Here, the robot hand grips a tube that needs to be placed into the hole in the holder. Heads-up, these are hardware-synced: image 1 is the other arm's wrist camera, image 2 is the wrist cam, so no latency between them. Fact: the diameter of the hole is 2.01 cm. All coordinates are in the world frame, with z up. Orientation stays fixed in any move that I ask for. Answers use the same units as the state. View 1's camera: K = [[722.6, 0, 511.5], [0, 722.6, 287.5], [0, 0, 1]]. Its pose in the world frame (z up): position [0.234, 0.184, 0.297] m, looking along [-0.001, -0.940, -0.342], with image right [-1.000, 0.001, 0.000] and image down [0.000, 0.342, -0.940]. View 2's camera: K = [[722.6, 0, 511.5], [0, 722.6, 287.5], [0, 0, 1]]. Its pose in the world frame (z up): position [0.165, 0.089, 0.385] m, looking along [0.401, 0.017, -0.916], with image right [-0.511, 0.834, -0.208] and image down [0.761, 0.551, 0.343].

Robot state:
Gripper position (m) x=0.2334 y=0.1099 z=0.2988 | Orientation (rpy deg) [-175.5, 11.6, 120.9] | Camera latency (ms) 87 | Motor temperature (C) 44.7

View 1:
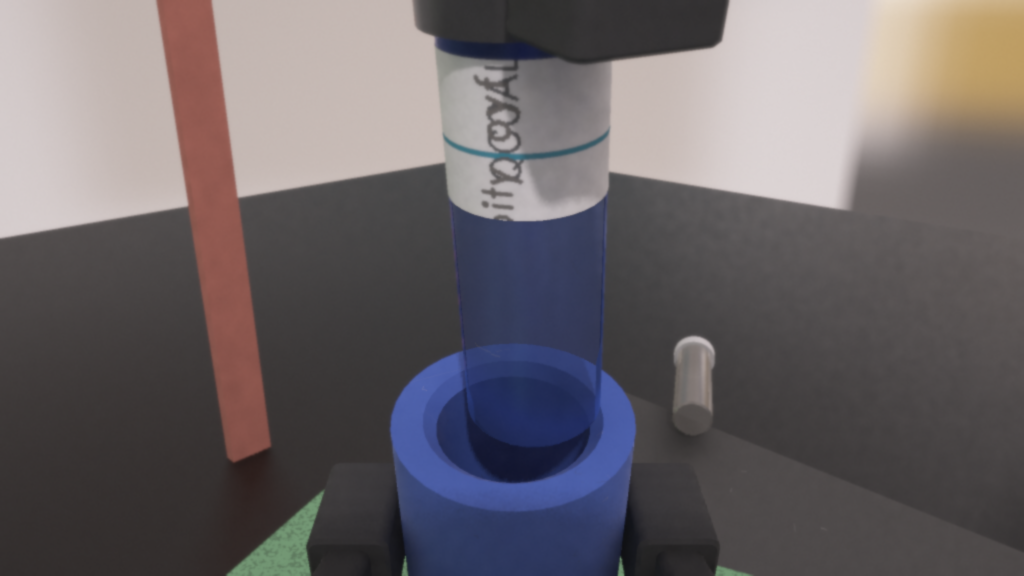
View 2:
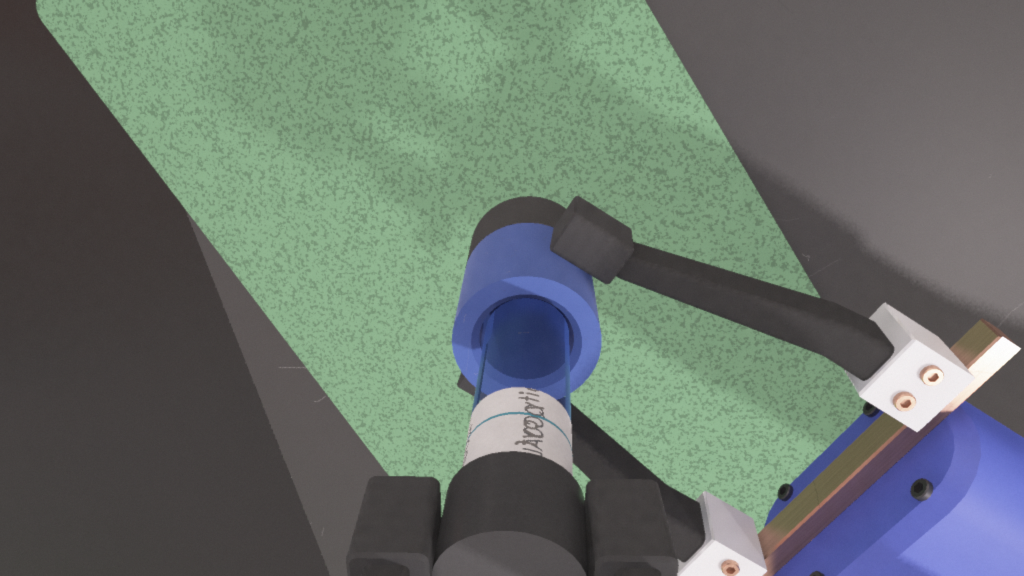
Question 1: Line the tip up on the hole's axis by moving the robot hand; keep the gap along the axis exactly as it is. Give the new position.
x=0.2362 y=0.1113 z=0.2985
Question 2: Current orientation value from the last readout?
[-175.5, 11.6, 120.9]
